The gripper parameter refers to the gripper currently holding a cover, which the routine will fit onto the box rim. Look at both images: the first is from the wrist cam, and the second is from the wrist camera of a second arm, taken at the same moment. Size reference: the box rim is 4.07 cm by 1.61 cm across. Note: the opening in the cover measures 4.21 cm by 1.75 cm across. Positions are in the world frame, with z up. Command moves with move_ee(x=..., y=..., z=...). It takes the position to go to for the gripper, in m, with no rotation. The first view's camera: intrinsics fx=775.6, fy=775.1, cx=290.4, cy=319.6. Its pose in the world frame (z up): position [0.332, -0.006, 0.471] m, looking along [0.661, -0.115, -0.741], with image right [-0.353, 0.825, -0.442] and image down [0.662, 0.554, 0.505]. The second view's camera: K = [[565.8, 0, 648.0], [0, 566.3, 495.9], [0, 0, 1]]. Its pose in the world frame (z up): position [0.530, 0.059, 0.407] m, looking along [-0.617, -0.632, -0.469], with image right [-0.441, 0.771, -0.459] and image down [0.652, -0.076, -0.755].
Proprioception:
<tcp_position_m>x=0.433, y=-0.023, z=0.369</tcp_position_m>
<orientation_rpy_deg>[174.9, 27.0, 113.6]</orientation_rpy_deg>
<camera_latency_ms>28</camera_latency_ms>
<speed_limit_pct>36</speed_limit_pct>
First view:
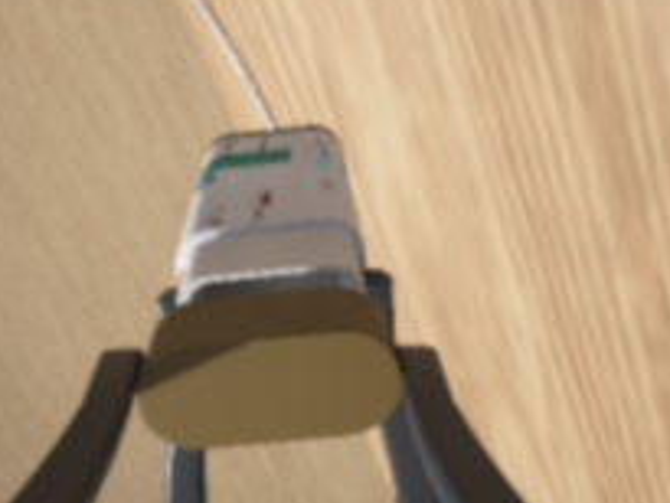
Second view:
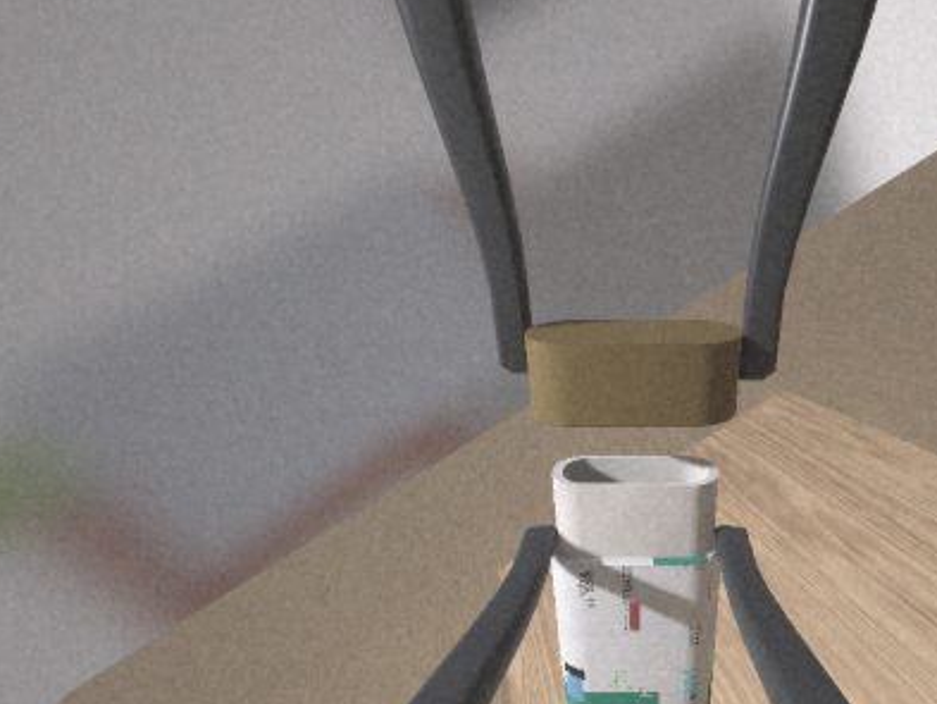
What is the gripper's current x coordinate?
0.433
